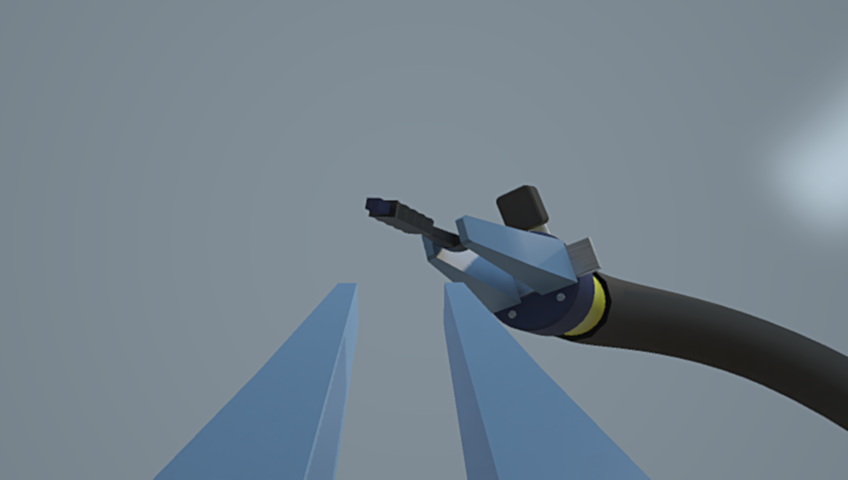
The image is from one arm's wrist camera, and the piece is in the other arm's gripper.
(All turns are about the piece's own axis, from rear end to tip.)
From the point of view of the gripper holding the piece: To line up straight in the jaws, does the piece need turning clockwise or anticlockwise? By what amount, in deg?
clockwise, 25°
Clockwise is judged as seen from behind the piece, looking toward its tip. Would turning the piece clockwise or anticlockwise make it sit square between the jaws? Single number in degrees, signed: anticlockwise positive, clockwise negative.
-25
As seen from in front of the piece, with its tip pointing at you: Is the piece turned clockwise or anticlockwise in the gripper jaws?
clockwise
